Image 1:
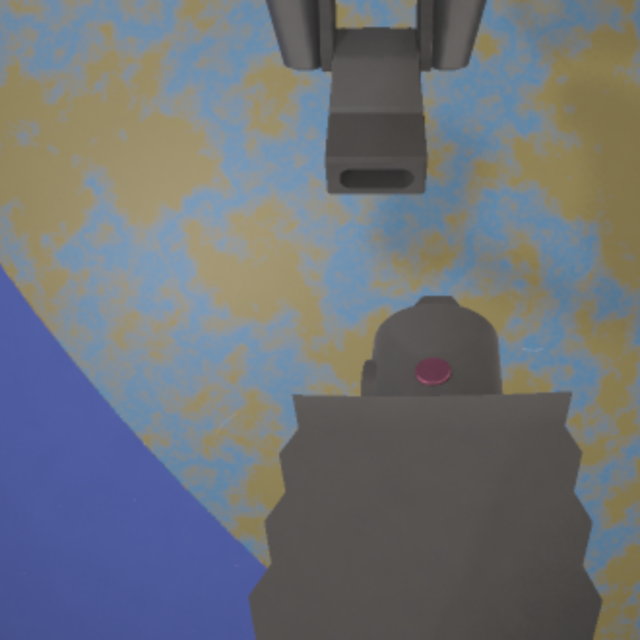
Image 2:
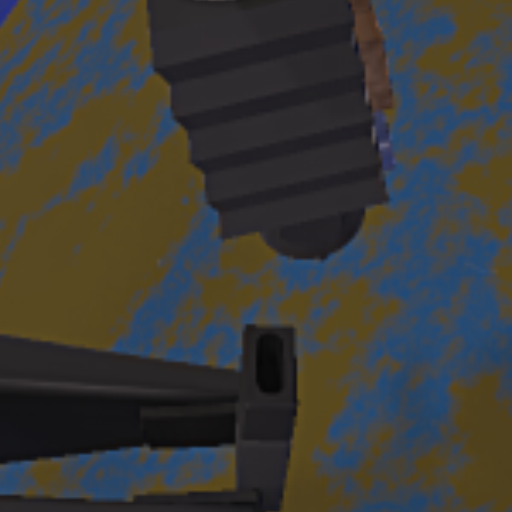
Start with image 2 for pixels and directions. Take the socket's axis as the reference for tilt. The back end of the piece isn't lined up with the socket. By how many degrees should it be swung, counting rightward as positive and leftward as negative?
+14°
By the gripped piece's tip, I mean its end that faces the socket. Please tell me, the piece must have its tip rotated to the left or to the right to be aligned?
To the left.
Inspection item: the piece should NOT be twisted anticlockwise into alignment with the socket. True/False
True
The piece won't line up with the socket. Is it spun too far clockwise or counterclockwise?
It's spun 6° too far counterclockwise.
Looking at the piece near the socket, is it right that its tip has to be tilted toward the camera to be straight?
Yes
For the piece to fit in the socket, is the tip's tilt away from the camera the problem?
Yes
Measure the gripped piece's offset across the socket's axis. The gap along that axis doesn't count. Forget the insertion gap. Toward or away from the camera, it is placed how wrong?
Too far away from the camera
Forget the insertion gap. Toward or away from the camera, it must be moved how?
Toward the camera
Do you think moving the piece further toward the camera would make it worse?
No
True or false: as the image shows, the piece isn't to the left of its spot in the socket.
True
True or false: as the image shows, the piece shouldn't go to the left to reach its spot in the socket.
False
